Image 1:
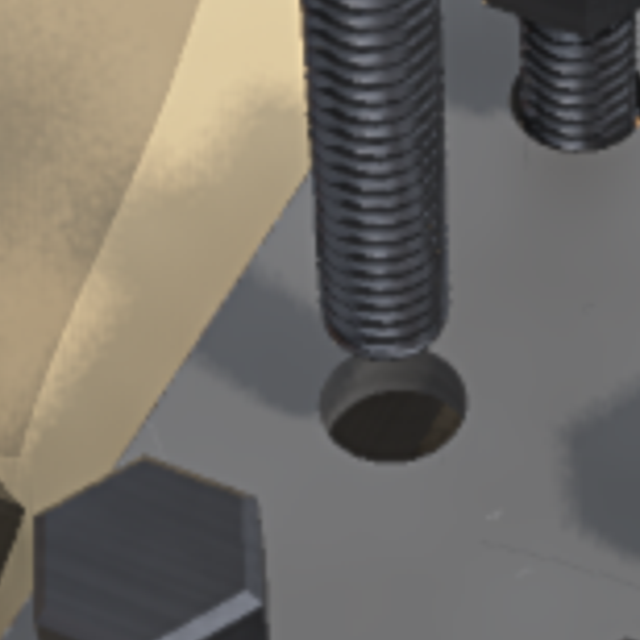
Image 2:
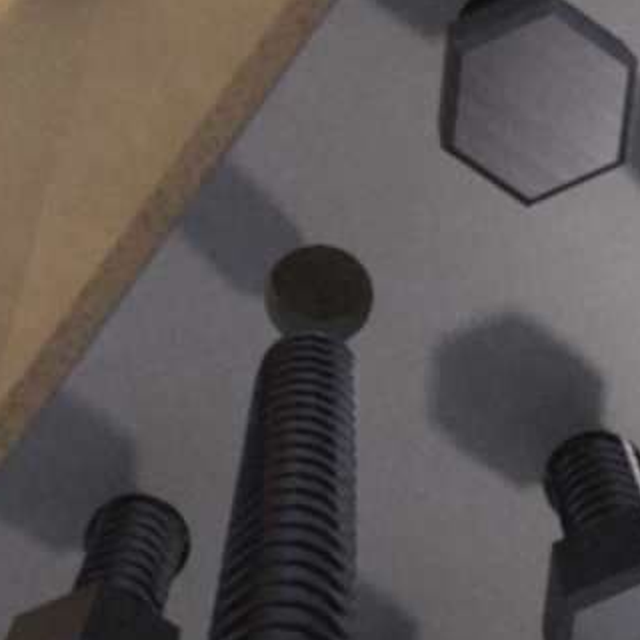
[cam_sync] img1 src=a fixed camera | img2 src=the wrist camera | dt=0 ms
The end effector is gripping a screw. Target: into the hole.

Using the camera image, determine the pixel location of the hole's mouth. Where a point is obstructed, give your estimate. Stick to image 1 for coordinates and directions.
(393, 403)
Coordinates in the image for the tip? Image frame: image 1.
(385, 313)
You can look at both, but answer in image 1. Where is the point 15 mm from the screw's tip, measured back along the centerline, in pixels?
(377, 154)
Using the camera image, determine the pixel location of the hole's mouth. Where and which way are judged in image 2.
(318, 296)
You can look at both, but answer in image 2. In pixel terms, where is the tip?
(308, 374)
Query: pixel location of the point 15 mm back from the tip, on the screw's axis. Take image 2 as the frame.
(296, 498)
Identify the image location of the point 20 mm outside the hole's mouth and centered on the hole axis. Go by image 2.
(298, 427)
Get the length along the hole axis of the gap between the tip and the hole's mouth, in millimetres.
10.8
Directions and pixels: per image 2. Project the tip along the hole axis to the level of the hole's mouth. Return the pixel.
(317, 310)
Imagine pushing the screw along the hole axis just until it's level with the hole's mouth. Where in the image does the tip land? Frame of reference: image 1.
(394, 418)
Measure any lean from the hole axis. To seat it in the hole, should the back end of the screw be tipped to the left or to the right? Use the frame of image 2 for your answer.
left
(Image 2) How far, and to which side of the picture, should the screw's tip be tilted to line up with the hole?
2° to the right
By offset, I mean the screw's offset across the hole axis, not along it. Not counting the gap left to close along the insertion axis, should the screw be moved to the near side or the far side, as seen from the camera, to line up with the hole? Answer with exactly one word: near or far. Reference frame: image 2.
near
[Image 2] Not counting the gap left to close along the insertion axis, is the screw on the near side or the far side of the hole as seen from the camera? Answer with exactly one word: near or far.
far
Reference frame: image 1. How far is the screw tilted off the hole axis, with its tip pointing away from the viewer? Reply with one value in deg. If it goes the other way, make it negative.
0
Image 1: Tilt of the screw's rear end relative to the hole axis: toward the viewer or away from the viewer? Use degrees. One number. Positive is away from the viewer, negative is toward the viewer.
0
